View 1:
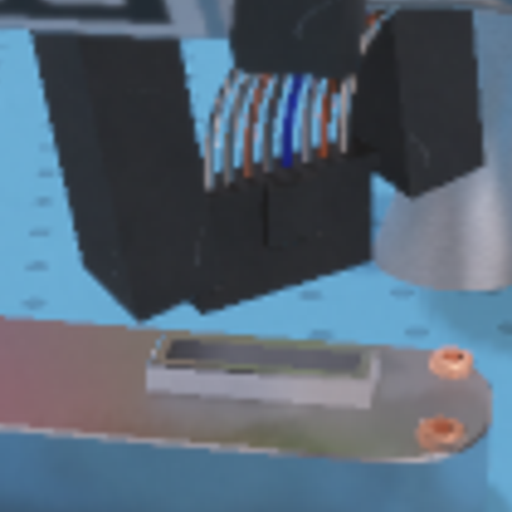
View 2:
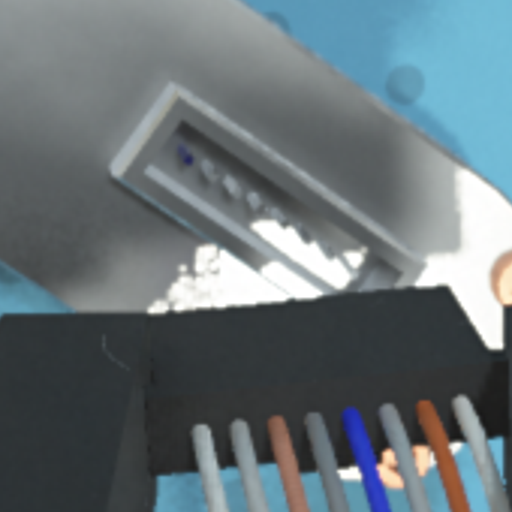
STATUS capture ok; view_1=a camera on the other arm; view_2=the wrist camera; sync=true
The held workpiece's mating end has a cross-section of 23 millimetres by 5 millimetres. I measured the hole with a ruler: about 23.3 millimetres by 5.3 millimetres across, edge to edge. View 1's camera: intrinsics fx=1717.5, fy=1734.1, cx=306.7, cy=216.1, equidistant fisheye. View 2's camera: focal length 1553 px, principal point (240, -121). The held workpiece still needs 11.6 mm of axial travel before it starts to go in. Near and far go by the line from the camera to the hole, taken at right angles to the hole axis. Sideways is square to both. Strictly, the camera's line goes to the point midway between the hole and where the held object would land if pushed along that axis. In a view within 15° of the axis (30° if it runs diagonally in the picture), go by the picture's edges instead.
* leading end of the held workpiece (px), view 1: (278, 280)
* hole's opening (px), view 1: (263, 355)
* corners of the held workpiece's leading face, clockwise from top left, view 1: (180, 298), (349, 246), (373, 263), (201, 317)
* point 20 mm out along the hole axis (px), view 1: (264, 198)
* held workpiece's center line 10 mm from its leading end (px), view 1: (276, 202)
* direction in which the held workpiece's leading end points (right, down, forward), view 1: [0.01, 0.89, 0.45]
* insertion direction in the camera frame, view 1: [-0.01, 0.93, 0.37]
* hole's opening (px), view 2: (276, 223)
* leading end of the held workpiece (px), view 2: (299, 327)
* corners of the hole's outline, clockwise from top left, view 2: (182, 119), (403, 273), (366, 325), (143, 172)
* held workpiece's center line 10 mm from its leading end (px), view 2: (321, 389)
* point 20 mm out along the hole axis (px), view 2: (331, 307)
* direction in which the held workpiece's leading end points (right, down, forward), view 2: [-0.11, -0.14, 0.98]
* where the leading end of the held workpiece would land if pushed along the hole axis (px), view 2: (270, 276)
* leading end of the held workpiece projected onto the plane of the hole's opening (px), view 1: (277, 371)
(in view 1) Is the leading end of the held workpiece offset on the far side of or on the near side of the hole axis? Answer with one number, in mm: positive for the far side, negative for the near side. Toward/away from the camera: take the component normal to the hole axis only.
-4
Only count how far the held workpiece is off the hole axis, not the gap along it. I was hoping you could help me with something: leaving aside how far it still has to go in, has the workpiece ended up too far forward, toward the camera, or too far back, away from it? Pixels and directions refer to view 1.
forward
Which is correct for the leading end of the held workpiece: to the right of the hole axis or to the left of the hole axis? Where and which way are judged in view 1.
right
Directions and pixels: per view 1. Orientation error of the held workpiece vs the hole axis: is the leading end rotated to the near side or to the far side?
far side
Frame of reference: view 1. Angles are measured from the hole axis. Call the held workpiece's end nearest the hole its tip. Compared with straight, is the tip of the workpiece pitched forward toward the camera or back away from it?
The tip is pitched back away from the camera.
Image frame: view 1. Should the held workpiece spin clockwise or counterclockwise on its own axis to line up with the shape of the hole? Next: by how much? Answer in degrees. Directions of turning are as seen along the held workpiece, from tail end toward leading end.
40° clockwise
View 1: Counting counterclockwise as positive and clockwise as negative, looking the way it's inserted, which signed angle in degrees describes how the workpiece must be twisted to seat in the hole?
-40°
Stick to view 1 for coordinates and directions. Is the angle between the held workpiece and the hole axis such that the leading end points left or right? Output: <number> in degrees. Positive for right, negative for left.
+1
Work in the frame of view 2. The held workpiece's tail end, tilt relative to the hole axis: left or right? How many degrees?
5° left
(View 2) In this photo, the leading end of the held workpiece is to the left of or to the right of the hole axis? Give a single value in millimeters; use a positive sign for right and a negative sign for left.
-3
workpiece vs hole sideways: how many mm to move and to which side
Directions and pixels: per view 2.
3 mm, right
